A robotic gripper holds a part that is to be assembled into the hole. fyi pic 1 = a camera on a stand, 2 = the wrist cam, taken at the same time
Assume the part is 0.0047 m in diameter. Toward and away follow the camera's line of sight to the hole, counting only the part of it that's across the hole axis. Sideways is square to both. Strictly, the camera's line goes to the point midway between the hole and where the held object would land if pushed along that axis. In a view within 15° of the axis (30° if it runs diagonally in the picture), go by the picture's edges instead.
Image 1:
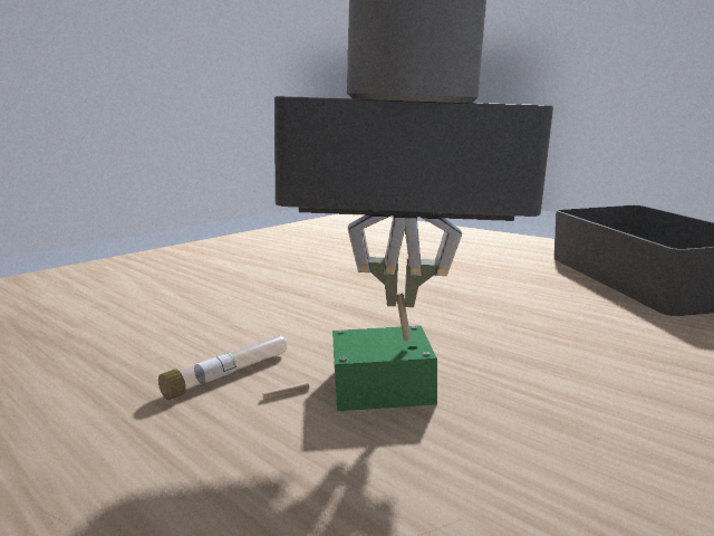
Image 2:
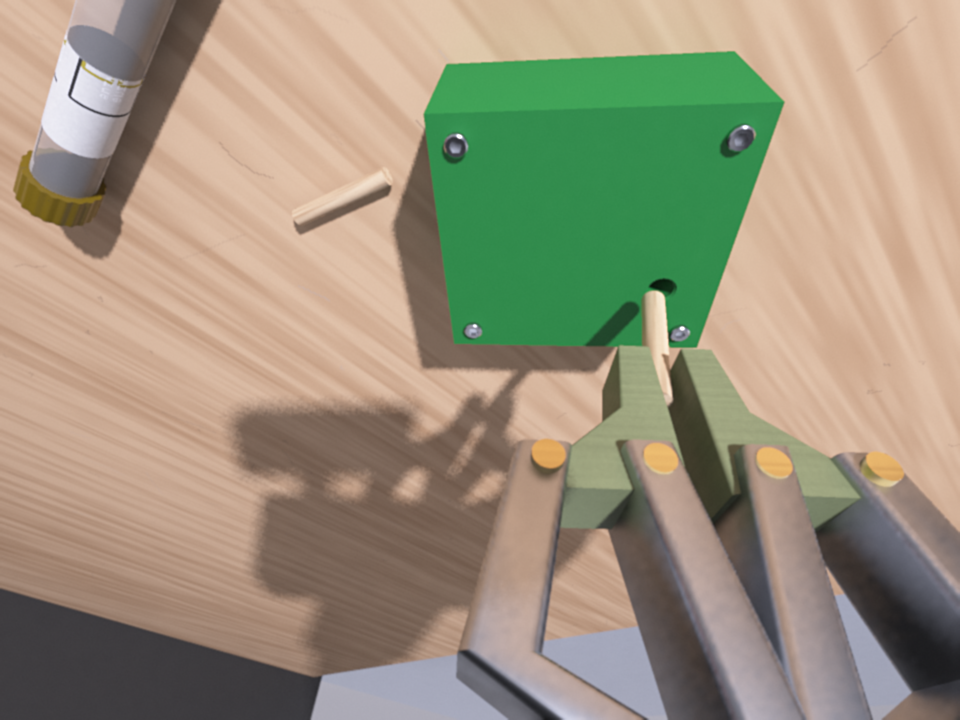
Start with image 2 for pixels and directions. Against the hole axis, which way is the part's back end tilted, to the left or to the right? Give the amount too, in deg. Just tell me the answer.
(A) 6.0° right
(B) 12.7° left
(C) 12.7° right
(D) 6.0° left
D

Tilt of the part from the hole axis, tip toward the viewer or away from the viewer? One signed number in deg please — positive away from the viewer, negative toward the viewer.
6.1

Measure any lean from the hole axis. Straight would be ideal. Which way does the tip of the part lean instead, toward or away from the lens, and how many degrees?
Away from the lens, 6.1°

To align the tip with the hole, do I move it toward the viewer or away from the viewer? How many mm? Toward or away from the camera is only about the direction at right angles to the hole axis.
away, 2.2 mm
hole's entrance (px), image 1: (412, 347)
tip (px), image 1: (407, 339)
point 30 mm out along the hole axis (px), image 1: (411, 302)
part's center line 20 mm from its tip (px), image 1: (402, 309)
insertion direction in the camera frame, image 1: [0.04, 0.97, 0.25]
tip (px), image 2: (653, 300)
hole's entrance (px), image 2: (661, 290)
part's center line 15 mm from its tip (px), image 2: (655, 344)
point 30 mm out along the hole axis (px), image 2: (688, 391)
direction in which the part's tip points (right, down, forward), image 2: [0.23, -0.66, 0.71]
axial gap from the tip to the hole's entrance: 5.2 mm
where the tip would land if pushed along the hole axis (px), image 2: (649, 285)
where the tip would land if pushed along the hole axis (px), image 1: (407, 347)
